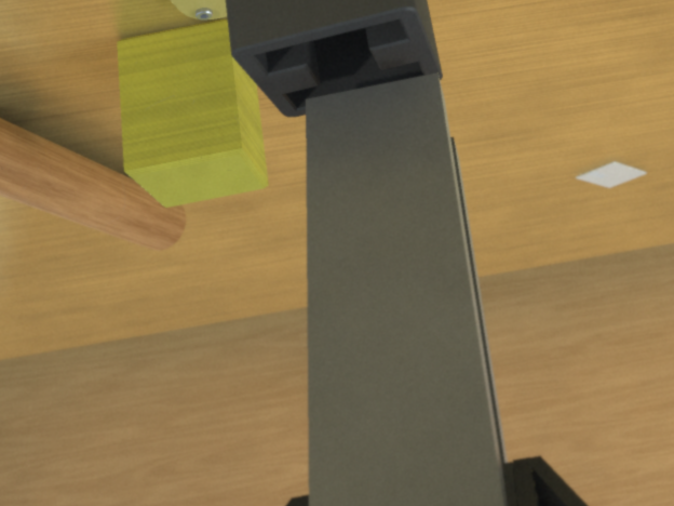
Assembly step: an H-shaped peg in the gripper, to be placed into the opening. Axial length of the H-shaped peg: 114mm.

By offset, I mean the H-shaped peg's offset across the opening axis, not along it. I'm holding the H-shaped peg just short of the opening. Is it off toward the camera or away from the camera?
It's off away from the camera.
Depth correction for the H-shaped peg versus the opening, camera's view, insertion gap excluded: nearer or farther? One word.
nearer
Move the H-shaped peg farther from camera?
No
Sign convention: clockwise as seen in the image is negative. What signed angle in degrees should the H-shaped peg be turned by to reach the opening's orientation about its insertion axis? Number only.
2
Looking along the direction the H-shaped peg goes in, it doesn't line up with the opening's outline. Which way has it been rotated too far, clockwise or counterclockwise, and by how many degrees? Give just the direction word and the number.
clockwise 2
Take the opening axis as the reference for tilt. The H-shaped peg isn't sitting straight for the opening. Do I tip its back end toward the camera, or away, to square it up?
Away
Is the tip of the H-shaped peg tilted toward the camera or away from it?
away
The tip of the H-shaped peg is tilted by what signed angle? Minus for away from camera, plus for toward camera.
-21°
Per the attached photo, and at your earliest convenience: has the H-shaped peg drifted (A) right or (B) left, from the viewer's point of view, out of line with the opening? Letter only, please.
A
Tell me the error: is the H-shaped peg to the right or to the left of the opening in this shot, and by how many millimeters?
To the right, 6 millimeters
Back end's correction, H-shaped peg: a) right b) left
a
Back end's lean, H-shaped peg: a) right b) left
b
